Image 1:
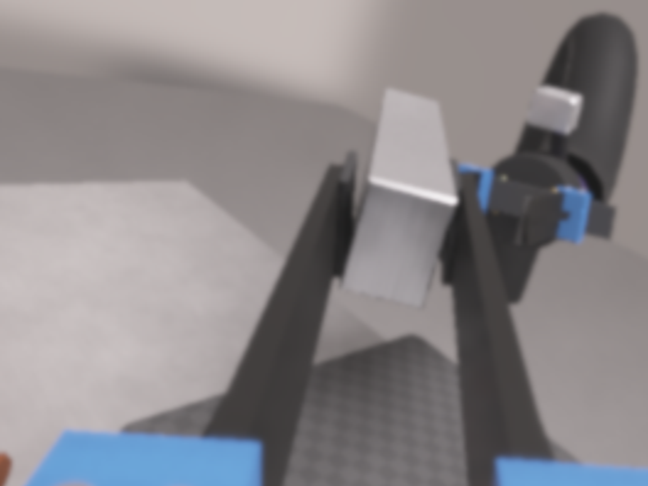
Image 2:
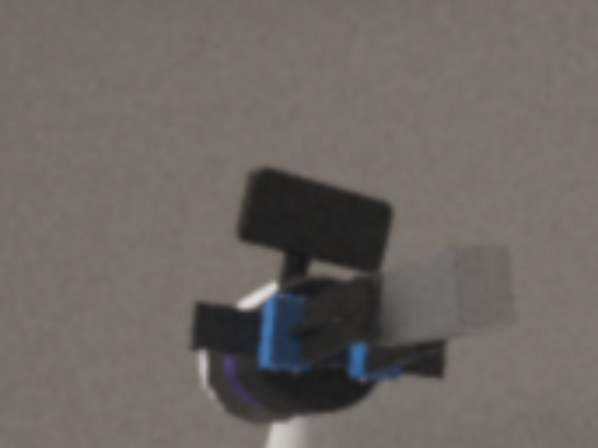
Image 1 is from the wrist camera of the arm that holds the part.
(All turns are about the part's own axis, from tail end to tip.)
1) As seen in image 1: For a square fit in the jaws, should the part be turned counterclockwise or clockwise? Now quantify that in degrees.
Counterclockwise, 11 deg
